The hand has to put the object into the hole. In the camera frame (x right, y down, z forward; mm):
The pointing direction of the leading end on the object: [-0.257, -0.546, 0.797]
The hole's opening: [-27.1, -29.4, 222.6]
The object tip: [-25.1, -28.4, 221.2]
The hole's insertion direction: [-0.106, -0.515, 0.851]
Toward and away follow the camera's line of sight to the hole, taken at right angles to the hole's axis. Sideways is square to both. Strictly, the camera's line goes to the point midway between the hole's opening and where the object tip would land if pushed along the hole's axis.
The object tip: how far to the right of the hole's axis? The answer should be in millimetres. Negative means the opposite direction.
2
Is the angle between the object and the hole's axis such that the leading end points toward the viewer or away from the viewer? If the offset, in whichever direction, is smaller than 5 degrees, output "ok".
ok
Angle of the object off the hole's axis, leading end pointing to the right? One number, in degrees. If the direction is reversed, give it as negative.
-9
